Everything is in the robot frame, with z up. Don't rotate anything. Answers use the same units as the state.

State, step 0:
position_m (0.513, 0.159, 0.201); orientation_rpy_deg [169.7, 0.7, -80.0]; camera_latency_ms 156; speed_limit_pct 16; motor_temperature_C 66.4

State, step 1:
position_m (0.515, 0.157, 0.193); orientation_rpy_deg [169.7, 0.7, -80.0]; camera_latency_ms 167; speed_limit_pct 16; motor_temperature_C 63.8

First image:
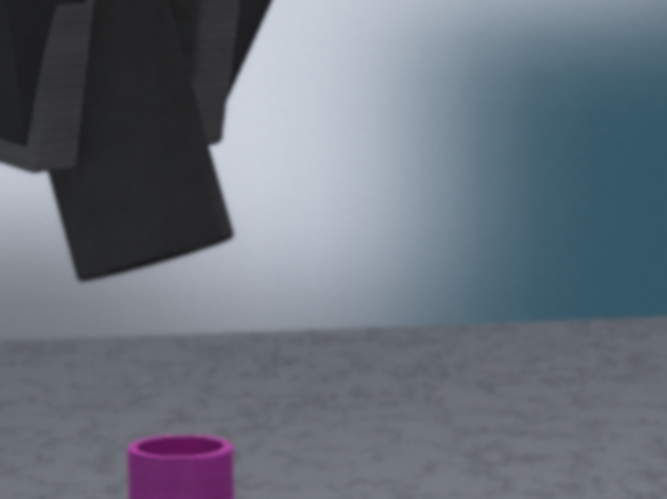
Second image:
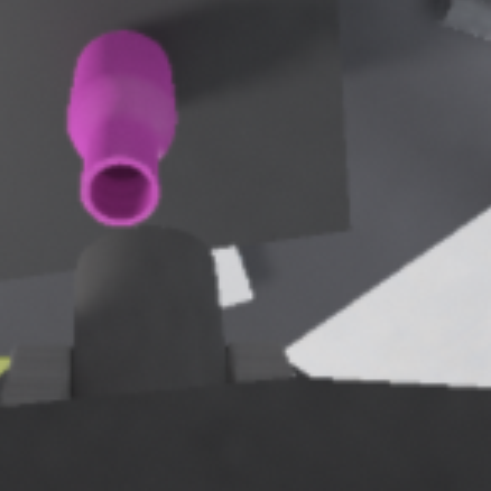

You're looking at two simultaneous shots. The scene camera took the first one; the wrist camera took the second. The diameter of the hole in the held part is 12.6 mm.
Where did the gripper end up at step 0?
(0.513, 0.159, 0.201)

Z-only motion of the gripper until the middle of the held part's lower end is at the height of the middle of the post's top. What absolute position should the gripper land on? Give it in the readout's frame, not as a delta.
(0.515, 0.157, 0.172)

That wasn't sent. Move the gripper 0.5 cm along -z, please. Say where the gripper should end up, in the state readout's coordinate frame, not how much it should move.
(0.515, 0.157, 0.188)
